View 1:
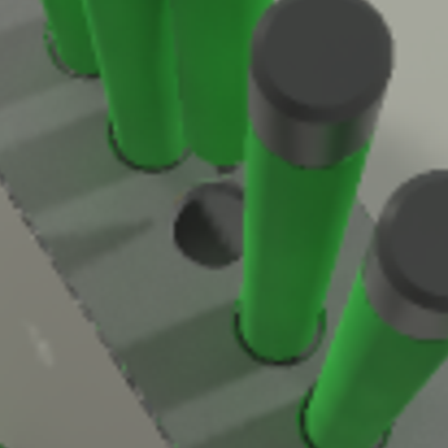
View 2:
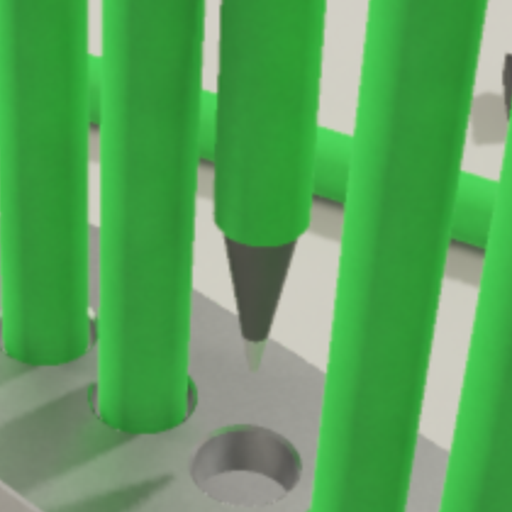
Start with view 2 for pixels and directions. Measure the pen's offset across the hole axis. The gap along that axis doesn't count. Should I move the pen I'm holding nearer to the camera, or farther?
I should move it nearer.
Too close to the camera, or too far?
Too far.
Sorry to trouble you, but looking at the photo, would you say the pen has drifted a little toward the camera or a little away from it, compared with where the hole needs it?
away
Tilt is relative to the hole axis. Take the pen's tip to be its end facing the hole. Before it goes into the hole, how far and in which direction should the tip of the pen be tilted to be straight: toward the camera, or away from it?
2.7° away from the camera
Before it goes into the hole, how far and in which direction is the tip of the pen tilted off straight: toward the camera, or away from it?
2.7° toward the camera
